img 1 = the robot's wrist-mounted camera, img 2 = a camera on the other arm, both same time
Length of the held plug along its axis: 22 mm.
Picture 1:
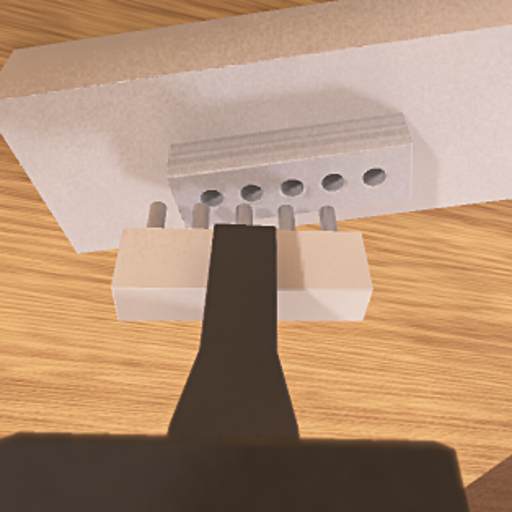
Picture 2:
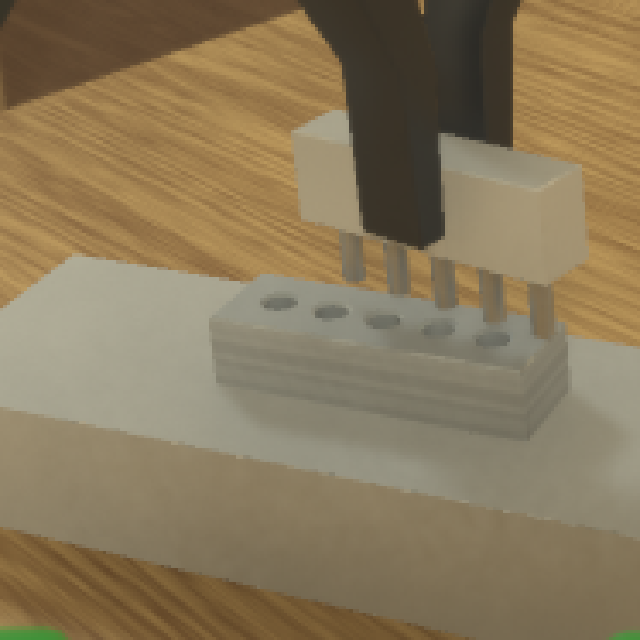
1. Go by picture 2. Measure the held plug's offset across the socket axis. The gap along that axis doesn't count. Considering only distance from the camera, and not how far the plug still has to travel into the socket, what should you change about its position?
Move it farther from the camera
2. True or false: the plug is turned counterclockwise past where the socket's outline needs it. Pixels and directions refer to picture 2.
False
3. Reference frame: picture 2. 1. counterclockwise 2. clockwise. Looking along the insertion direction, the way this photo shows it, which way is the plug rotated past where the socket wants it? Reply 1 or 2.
2
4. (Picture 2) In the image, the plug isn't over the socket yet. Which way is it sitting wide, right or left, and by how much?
Right, 8.4 mm
